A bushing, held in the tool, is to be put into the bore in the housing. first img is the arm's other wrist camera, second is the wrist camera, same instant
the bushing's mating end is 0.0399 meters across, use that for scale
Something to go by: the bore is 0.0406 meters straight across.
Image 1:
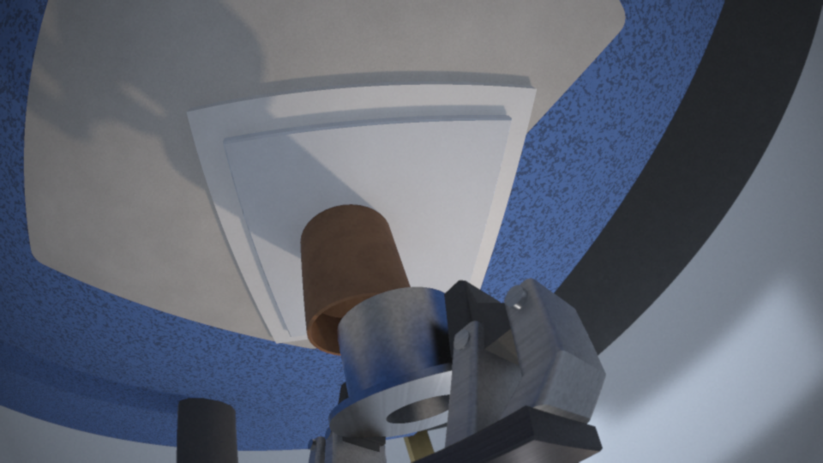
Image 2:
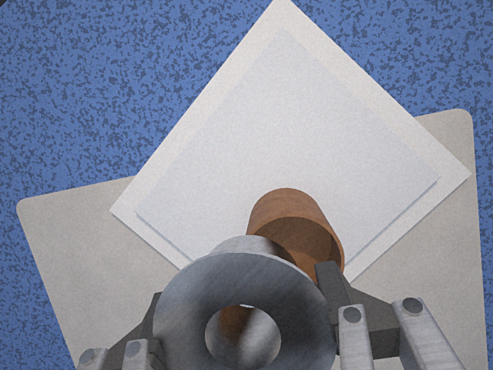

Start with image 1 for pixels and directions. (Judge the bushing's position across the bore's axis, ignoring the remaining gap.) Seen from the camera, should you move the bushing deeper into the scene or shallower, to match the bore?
Deeper
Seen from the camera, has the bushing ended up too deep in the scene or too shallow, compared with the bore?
Too shallow
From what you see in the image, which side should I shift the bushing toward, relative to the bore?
The left
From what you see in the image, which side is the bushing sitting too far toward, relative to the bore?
The right
